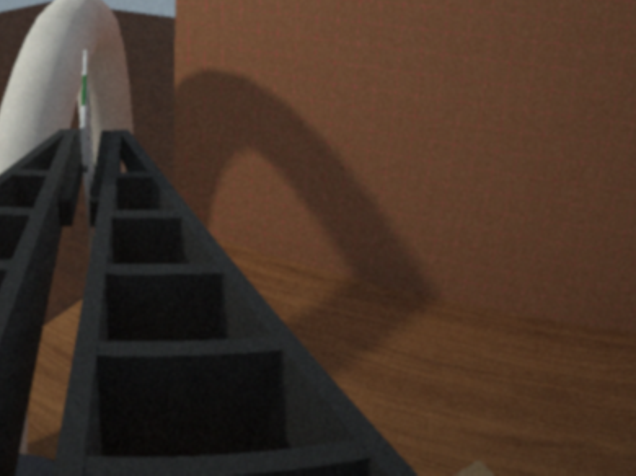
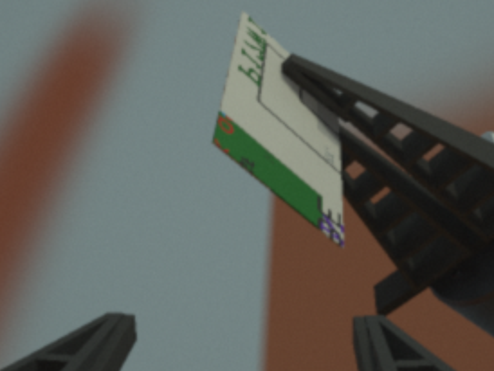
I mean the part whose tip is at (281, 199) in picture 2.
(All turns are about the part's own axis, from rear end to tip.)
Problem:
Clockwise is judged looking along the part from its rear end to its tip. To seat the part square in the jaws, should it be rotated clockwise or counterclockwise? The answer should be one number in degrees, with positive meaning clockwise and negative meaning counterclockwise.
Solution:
5

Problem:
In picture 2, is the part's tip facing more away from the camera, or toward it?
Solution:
Toward
